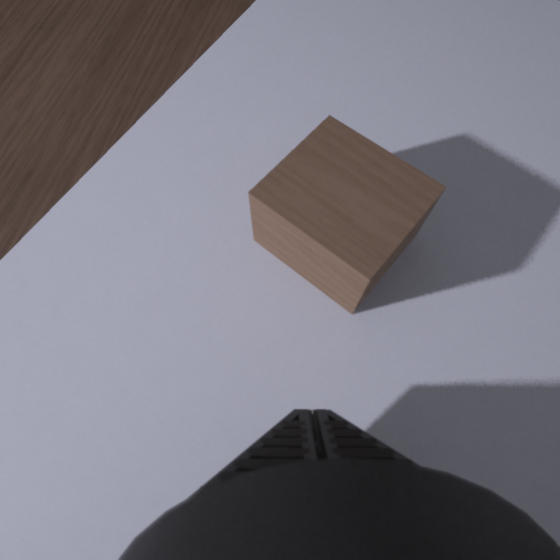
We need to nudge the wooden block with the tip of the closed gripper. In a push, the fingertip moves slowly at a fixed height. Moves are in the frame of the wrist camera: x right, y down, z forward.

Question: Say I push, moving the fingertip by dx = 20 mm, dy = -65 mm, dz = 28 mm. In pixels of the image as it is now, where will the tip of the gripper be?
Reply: (356, 234)

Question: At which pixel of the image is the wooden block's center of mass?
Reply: (340, 216)

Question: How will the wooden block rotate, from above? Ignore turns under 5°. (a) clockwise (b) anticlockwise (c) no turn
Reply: b
